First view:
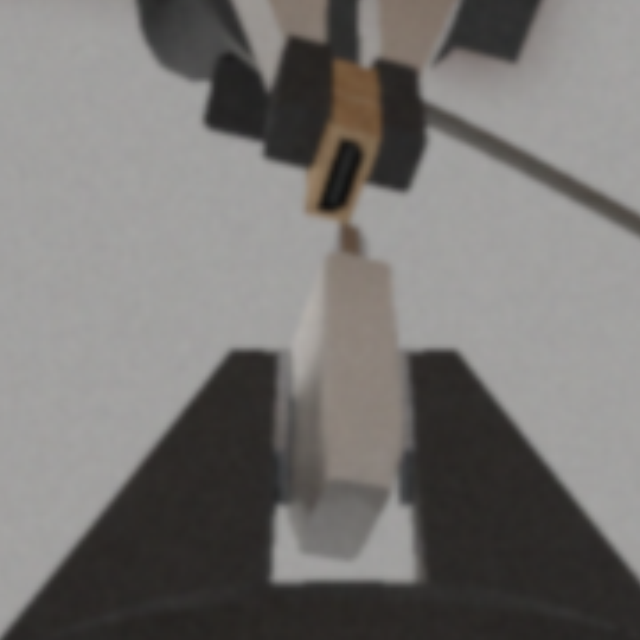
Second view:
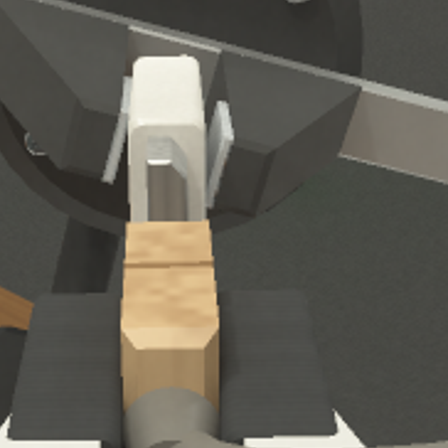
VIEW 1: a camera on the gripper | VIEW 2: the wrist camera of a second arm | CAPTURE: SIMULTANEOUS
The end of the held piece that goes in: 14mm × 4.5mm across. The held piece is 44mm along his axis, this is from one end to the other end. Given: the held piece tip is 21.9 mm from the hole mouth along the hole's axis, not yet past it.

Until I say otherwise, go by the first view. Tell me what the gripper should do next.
It's lined up and straight, so push it straight in.
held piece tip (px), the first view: [341, 264]
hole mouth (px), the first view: [341, 177]
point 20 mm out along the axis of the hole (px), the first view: [341, 256]
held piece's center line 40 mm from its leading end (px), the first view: [342, 490]
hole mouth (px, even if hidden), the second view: [169, 303]
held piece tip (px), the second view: [167, 220]
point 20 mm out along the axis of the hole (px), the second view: [168, 226]
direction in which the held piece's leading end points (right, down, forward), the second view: [-0.03, 0.44, -0.90]
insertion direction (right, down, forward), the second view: [-0.03, 0.44, -0.90]
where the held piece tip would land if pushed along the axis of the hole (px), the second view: [169, 303]
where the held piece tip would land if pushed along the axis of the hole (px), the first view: [341, 177]
